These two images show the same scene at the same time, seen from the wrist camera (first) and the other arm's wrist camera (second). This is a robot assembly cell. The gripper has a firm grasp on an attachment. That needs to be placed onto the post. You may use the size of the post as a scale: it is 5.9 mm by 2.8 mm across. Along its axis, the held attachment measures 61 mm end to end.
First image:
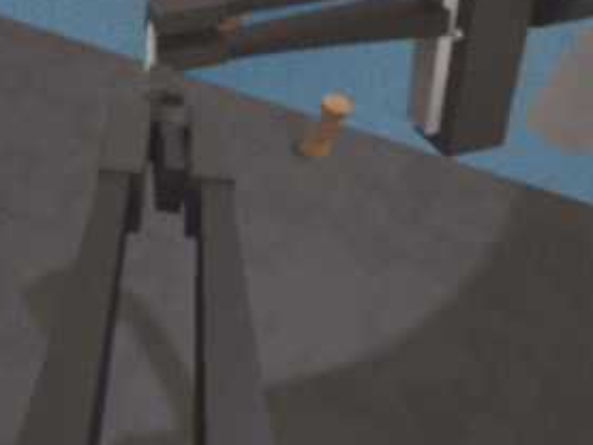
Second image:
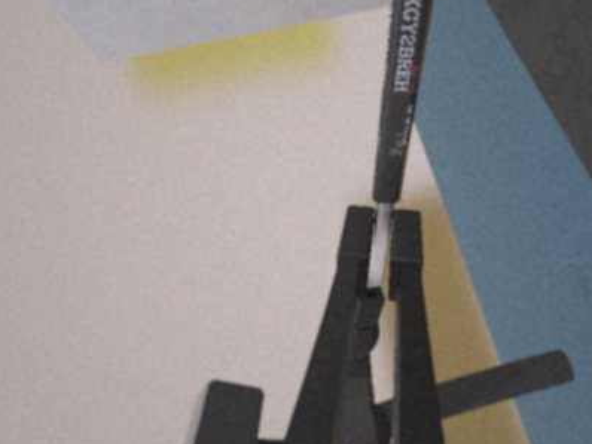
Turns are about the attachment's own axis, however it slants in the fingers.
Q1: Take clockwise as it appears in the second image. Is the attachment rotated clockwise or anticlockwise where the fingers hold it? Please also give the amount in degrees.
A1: 9° anticlockwise
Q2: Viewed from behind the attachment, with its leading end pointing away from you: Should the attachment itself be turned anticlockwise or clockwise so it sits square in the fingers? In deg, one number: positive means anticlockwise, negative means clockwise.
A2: 9
